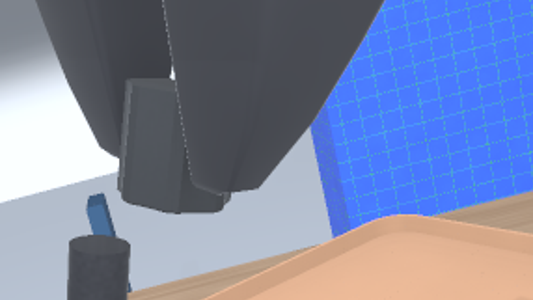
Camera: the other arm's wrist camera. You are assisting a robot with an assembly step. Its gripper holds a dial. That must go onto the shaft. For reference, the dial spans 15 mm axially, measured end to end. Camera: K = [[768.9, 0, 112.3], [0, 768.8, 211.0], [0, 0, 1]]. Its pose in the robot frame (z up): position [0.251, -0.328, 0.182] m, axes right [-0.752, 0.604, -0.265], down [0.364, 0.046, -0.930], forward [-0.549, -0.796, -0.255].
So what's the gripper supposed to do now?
Move the dial 8.4 mm left and 17.5 mm toward the camera. Then push it straight on.
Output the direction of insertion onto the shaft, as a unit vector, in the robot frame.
[0.23, -0.21, -0.95]
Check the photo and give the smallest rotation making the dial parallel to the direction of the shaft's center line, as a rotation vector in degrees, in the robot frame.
[1, 1, 0]
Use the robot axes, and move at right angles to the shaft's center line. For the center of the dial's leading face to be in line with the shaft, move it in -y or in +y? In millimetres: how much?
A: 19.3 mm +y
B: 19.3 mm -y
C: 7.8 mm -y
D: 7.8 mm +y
D
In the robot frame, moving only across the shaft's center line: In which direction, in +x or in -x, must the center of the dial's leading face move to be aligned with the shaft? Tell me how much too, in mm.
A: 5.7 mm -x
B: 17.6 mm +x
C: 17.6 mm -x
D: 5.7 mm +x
B
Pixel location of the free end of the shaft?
[99, 244]
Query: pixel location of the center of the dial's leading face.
[172, 198]
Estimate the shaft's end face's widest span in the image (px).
62 px
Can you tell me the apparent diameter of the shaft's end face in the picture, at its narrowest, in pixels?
20 px
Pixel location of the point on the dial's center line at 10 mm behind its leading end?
[180, 122]
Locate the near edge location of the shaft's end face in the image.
[97, 254]
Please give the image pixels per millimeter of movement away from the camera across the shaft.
2.9
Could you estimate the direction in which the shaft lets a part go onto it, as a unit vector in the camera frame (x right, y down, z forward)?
[-0.05, 0.96, 0.28]
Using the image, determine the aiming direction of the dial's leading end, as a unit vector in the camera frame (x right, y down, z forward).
[-0.08, 0.96, 0.28]
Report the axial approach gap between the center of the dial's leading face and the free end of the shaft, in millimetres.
1.1 mm
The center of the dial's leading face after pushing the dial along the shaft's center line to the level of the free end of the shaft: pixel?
[172, 206]
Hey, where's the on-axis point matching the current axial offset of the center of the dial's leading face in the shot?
[100, 235]
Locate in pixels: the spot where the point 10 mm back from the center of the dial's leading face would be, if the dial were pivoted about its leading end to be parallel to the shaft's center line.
[178, 122]
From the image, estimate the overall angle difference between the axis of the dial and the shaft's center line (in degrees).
2°
